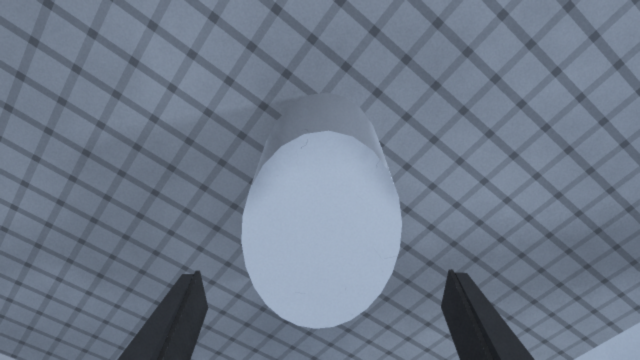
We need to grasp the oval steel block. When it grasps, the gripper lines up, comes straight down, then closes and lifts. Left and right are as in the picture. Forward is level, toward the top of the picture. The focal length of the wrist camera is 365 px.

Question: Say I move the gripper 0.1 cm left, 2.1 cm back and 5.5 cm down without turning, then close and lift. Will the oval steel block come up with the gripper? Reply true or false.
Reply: true
